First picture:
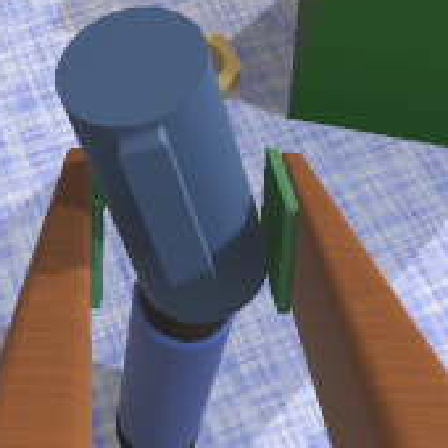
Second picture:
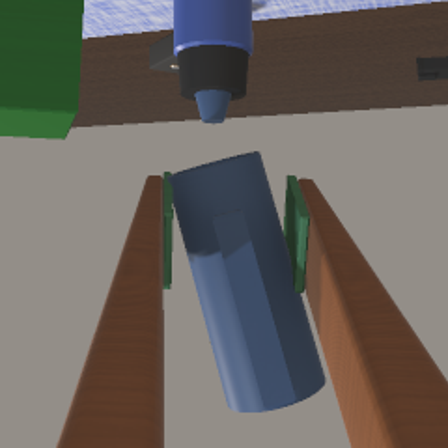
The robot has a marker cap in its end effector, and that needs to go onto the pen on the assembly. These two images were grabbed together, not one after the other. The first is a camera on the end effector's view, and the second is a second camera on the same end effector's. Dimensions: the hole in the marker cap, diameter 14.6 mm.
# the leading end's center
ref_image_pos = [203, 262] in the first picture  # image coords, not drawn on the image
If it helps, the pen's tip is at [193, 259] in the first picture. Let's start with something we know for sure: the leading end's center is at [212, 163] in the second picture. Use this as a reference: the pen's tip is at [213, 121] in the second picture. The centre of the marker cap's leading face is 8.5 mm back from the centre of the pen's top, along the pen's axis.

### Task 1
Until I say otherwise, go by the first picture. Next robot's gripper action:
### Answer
Tilt the marker cap's rear end 19° right and 6° to the near side, pivoting on its leading end. Shift the marker cap 1.4 mm left and 3.7 mm to the far side. Then slide it straight on.
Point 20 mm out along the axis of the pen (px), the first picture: [207, 195]
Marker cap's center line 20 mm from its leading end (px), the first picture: [169, 170]
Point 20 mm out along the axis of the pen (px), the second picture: [213, 232]
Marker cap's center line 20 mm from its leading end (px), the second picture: [244, 276]
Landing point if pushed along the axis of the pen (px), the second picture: [212, 116]
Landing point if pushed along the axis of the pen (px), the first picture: [197, 287]

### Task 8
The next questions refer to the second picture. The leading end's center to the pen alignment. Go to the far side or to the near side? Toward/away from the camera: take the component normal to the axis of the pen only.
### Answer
Far side
